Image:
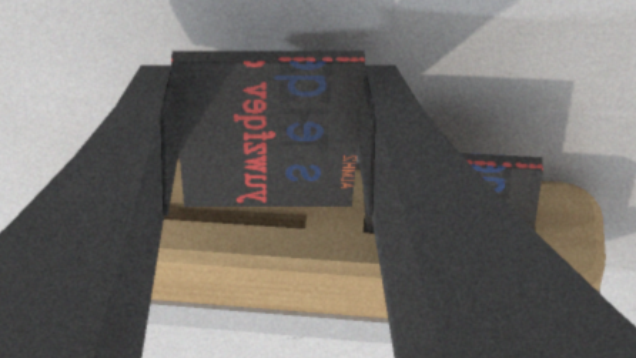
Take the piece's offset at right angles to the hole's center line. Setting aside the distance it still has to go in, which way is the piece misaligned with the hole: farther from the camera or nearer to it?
Nearer
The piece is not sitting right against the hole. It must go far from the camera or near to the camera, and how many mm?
Far from the camera, by 4.3 mm.
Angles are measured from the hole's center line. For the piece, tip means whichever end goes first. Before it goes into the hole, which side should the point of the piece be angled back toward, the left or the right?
It should be angled back toward the right.
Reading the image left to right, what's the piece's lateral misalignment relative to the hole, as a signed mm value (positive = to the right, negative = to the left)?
+6.7 mm
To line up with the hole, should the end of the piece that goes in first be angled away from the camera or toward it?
away
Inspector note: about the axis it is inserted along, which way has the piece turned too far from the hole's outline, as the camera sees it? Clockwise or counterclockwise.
counterclockwise
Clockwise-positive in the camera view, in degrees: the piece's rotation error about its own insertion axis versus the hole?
-7.6°
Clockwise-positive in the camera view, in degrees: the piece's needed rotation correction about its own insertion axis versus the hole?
7.6°
